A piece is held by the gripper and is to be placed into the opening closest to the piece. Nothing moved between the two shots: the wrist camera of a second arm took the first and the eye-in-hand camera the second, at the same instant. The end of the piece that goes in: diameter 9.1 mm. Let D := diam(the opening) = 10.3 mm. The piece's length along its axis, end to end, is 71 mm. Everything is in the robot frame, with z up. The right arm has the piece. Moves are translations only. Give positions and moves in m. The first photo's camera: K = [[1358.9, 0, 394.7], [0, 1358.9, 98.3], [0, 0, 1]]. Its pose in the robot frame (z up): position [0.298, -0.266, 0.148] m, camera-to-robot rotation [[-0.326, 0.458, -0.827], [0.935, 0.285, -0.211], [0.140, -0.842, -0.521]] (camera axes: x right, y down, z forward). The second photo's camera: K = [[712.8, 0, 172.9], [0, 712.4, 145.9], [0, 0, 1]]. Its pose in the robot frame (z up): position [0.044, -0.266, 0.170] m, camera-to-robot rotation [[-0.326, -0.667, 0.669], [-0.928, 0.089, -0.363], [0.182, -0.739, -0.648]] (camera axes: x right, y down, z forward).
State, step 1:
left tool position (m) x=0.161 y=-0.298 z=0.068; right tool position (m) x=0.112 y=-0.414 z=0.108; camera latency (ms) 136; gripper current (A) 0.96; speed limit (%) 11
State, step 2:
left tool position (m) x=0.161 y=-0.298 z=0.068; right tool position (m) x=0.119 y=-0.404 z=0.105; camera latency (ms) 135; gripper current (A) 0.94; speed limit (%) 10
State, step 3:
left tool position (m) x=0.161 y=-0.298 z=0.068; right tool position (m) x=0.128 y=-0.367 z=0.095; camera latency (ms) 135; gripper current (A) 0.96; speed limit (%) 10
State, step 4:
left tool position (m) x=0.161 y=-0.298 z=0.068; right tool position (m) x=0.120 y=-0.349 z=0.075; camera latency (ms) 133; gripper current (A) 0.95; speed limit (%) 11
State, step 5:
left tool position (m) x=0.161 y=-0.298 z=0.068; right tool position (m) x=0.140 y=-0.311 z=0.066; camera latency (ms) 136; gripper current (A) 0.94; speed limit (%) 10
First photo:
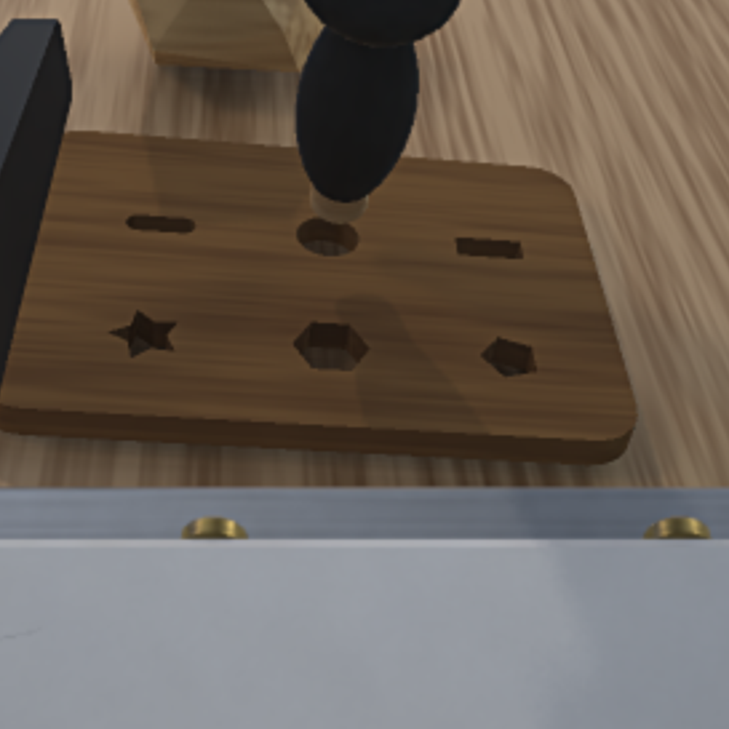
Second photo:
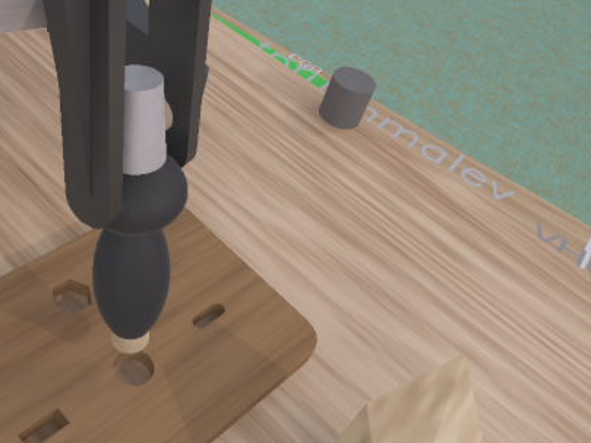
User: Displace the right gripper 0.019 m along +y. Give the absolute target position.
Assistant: x=0.140 y=-0.292 z=0.066

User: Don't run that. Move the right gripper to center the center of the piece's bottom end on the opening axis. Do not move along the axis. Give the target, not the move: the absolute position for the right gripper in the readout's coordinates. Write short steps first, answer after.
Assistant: Now at x=0.140 y=-0.311 z=0.066
Move by x=-0.003 y=-0.002 z=0.000
x: 0.140 - 0.003 = 0.137
y: -0.311 - 0.002 = -0.313
z: 0.066 + 0.000 = 0.066
So: x=0.137 y=-0.313 z=0.066
